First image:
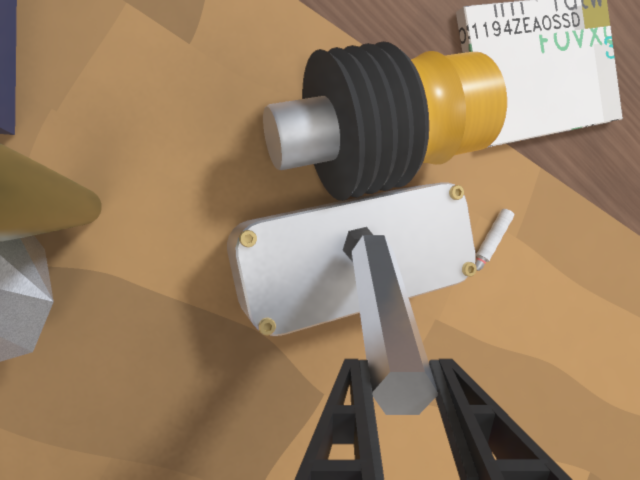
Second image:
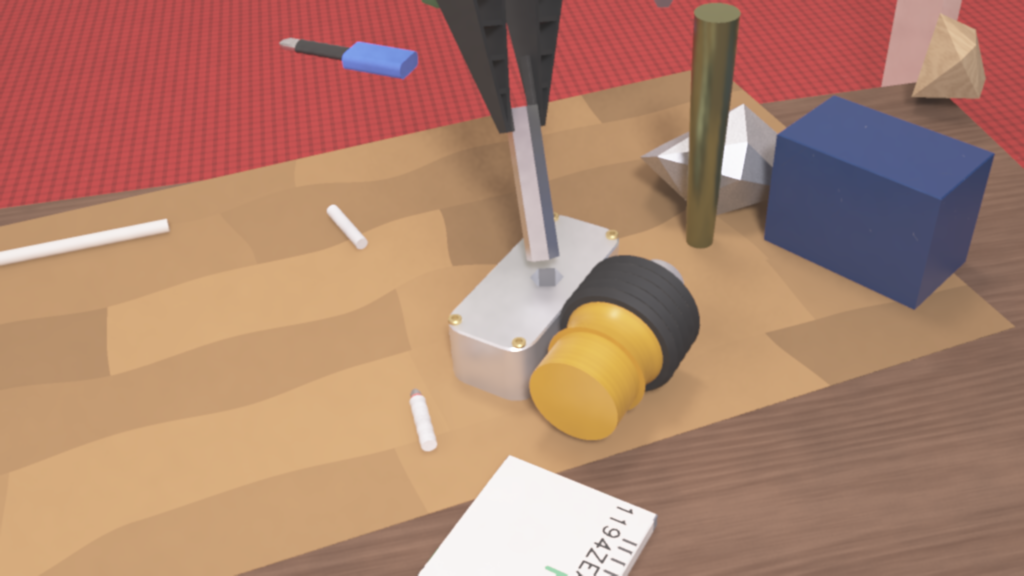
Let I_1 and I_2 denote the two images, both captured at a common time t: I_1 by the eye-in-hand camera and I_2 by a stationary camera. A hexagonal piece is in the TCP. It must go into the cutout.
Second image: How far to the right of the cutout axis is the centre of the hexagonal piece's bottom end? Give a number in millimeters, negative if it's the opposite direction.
-1.4

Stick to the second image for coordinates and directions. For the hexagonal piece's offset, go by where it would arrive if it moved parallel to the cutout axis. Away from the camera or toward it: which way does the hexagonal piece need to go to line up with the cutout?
toward

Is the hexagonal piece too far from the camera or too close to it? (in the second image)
Too far from the camera, by 0.9 mm.

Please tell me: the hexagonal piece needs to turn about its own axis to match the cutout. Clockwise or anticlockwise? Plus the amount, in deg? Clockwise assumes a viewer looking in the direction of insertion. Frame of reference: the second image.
anticlockwise, 8.0°

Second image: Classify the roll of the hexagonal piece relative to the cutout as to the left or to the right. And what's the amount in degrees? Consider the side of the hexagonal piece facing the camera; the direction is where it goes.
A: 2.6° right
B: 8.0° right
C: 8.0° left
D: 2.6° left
C

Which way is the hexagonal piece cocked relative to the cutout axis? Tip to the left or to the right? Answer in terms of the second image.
right

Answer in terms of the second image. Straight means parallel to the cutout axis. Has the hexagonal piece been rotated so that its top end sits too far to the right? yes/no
no

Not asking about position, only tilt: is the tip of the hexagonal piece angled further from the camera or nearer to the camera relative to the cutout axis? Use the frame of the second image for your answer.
nearer

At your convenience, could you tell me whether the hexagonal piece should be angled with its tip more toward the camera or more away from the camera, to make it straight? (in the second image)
Away
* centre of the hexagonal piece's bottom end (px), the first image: (372, 251)
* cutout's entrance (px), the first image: (360, 245)
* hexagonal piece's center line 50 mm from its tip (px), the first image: (391, 336)
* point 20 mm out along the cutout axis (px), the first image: (382, 248)
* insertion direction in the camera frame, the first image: [-0.30, -0.04, 0.95]
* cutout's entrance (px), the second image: (546, 277)
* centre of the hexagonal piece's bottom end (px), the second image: (543, 258)
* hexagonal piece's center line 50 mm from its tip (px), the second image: (527, 152)
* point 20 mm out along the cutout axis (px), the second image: (545, 243)
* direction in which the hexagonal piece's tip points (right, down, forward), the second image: [0.15, 0.97, 0.17]
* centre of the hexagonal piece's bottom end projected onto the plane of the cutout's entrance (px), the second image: (543, 276)
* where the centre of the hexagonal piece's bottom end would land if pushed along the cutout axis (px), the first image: (361, 249)
